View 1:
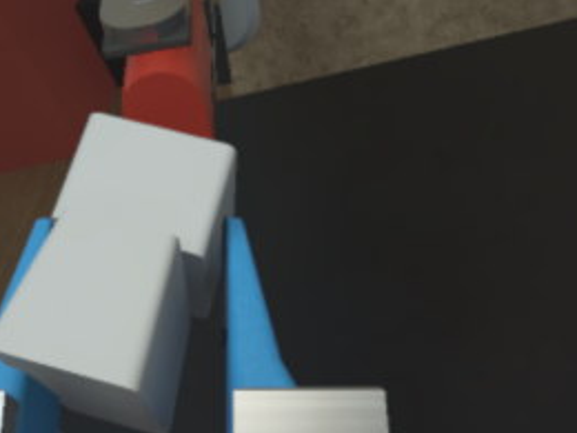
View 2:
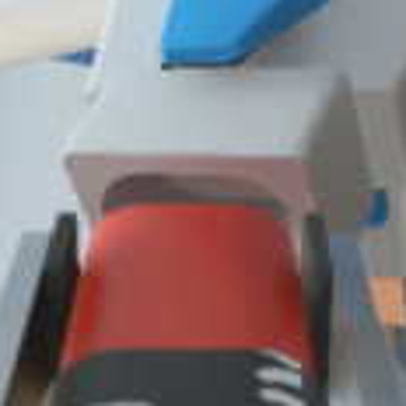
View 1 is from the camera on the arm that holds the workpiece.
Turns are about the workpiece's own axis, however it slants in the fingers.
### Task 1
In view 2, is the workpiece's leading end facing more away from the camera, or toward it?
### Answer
toward
